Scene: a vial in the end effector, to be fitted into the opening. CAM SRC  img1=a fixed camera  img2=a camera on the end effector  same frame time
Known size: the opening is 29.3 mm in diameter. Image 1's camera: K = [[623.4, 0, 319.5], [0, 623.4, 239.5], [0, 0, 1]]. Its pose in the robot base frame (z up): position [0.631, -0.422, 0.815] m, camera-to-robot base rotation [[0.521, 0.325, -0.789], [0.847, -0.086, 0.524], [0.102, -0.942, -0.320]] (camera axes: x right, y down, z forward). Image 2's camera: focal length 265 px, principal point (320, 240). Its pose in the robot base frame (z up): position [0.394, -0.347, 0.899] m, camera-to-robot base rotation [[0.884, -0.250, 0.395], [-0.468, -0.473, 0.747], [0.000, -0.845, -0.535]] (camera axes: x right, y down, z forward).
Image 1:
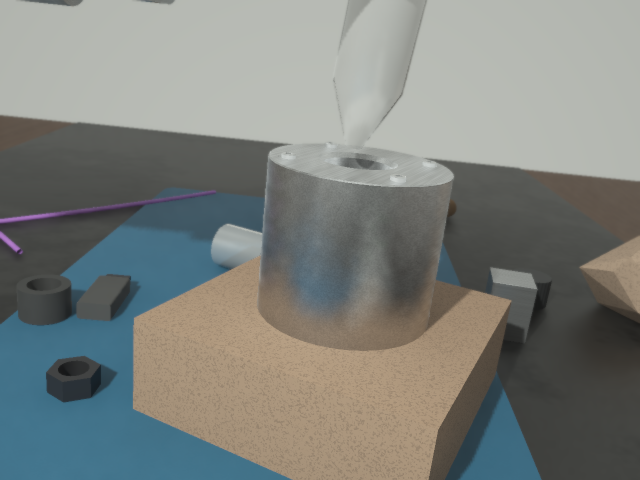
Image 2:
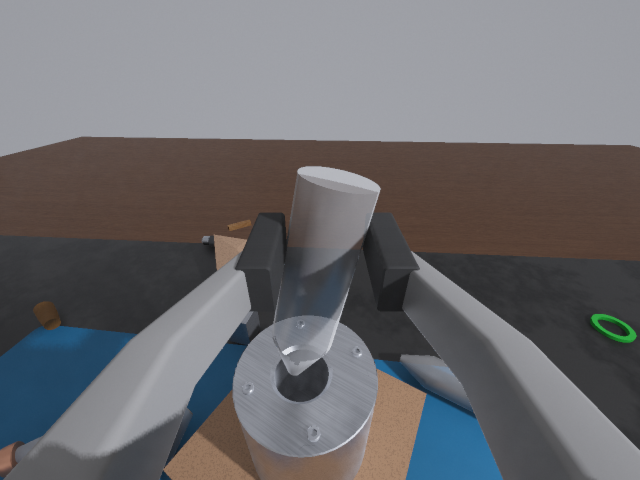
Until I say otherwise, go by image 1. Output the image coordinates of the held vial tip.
(353, 145)
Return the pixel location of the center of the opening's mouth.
(358, 160)
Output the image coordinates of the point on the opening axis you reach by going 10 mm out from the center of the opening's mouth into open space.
(361, 136)
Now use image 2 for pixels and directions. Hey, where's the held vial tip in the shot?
(294, 369)
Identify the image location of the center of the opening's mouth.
(301, 371)
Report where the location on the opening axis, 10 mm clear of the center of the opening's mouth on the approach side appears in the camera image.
(300, 360)
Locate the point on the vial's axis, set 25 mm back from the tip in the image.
(302, 335)
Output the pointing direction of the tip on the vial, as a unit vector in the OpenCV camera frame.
[-0.20, 0.87, 0.46]
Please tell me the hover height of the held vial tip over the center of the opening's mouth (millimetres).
5.4
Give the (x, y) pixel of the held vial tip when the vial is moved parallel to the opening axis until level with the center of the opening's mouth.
(295, 375)
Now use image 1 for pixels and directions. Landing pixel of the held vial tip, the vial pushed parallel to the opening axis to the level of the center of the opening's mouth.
(352, 158)
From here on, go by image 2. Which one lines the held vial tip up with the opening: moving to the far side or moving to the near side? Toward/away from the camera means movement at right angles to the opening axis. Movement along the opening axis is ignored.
Far side
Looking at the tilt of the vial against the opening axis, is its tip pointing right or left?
Left
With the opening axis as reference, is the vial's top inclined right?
Yes
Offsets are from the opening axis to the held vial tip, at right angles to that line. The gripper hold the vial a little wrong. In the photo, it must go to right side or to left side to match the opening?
Right side
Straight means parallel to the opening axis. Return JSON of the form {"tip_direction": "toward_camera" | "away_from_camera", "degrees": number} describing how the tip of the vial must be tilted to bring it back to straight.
{"tip_direction": "away_from_camera", "degrees": 3}
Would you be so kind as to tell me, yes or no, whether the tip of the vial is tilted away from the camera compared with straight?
No
